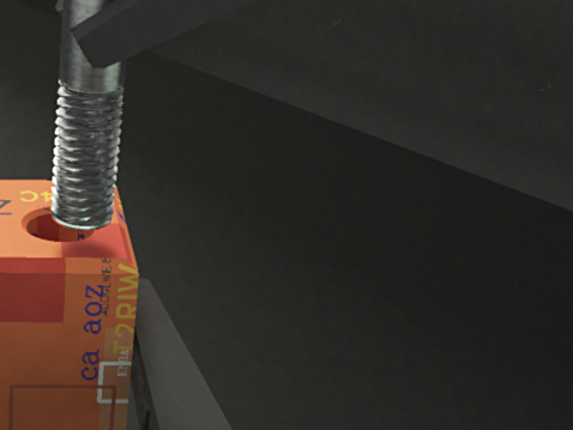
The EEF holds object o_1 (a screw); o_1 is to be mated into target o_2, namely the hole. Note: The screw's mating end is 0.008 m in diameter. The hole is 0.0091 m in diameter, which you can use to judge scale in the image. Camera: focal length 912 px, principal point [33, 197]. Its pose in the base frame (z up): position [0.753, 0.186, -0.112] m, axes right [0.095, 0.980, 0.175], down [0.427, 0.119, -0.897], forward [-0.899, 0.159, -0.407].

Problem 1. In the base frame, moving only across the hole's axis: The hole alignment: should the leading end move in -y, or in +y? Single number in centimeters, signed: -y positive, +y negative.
0.19
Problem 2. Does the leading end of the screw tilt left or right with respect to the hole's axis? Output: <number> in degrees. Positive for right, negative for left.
-1
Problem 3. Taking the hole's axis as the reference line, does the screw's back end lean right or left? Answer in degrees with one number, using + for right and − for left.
1
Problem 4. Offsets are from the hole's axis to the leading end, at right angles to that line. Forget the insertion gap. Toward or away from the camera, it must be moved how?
Away from the camera
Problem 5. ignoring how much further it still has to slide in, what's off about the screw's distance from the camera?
it's too close
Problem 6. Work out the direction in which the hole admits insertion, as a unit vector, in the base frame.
[0.00, 0.15, -0.99]
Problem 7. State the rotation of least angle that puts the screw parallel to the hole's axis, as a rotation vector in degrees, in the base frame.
[1, -1, 0]
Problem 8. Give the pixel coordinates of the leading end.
[81, 217]
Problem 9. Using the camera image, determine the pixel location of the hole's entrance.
[60, 223]
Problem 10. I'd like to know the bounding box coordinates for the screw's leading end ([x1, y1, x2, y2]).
[51, 204, 111, 231]
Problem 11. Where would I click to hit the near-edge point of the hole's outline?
[59, 239]
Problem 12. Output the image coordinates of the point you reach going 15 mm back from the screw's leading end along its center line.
[89, 106]
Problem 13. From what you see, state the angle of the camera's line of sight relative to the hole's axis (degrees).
63
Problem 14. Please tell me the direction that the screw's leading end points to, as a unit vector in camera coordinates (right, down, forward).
[-0.04, 0.90, 0.44]
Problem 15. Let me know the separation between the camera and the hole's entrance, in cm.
12.2 cm
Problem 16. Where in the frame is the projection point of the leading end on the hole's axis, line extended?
[61, 199]
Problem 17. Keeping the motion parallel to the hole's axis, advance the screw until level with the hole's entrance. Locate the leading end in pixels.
[80, 242]
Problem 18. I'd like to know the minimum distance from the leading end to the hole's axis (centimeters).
0.57
